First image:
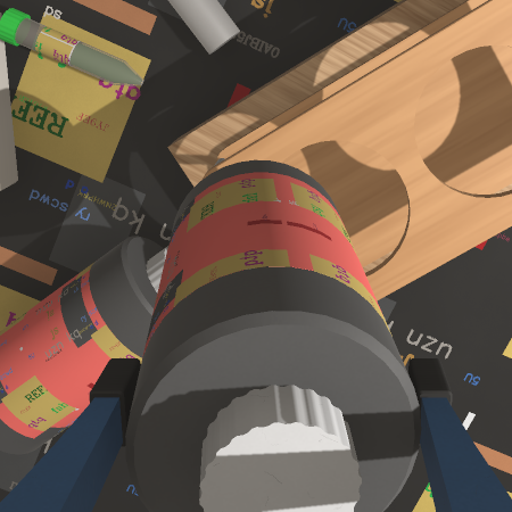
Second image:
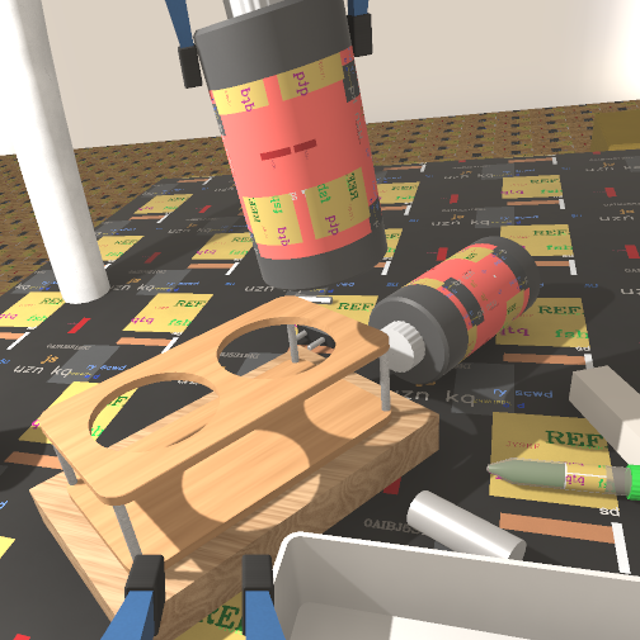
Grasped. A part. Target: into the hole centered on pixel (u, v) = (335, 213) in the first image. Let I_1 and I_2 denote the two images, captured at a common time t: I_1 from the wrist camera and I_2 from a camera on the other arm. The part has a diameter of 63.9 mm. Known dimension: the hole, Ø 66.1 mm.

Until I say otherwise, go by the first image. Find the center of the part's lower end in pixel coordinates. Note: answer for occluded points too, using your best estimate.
(258, 239)
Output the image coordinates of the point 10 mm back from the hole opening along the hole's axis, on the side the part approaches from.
(336, 220)
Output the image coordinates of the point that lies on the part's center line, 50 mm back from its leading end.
(264, 302)
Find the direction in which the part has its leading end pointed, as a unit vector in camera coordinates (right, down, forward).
[-0.12, -0.29, 0.95]
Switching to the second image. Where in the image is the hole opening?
(275, 345)
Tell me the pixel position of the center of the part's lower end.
(324, 264)
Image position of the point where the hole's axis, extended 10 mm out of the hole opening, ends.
(273, 329)
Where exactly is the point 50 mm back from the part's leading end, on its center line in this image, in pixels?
(301, 165)
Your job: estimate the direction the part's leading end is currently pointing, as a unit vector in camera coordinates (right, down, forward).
[0.28, 0.83, 0.48]
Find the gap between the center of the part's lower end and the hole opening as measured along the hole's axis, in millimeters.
43.6 mm
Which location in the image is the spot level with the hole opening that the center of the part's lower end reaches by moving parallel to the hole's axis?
(331, 338)
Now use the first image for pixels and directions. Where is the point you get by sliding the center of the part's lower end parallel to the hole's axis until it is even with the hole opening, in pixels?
(266, 207)
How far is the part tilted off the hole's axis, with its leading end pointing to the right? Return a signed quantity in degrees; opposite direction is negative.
-7.3
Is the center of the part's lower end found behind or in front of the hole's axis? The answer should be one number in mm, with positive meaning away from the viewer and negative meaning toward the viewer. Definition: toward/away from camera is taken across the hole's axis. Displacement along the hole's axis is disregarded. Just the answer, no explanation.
-0.4
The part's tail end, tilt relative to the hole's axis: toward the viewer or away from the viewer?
away
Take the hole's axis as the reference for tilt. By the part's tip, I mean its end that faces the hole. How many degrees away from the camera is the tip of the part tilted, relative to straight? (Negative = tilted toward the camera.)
-2.8°
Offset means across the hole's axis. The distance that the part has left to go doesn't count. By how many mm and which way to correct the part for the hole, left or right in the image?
30.5 mm right
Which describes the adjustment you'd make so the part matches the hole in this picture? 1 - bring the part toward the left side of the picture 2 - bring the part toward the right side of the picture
2
